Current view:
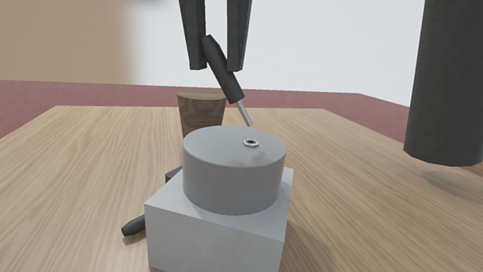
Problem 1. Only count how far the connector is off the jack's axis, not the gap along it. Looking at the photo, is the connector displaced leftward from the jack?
Yes
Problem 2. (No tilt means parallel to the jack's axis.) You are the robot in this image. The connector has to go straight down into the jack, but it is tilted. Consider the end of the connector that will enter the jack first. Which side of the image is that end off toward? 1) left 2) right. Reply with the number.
2
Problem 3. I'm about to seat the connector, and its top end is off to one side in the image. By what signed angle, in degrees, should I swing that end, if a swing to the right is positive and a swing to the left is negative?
32°
